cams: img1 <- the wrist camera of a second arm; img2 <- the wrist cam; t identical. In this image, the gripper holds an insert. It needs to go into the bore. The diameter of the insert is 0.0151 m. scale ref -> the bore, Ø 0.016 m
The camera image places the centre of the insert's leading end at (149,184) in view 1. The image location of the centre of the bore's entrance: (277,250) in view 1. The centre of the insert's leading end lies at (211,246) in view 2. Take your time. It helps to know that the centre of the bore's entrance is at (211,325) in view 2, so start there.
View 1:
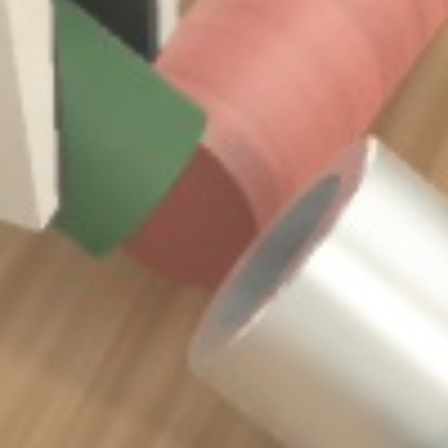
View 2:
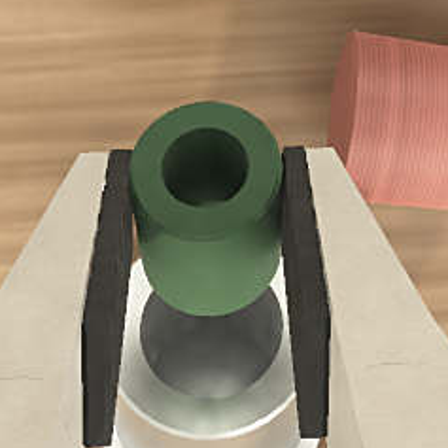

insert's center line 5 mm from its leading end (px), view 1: (101,146)
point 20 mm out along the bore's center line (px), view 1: (85,94)
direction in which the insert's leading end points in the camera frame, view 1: [0.75, 0.57, 0.33]
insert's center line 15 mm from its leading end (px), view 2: (206,180)
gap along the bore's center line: 11.1 mm
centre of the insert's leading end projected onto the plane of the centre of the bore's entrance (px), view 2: (212,292)
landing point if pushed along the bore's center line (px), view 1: (253,269)

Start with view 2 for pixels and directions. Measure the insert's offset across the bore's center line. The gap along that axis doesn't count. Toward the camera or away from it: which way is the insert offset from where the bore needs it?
Away

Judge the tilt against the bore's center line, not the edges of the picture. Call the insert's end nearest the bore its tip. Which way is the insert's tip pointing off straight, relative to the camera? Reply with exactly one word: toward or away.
away

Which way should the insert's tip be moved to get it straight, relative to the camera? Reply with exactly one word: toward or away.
toward
